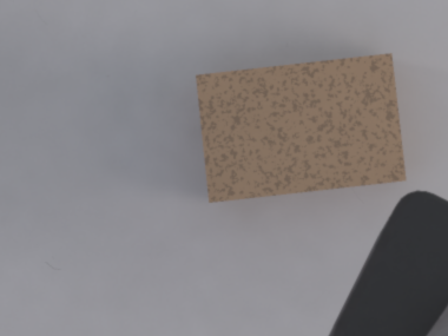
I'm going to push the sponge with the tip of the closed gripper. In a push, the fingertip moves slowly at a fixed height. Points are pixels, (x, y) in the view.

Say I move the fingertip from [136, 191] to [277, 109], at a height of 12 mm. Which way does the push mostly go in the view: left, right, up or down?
right

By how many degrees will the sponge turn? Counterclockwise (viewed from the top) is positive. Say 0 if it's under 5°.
-13
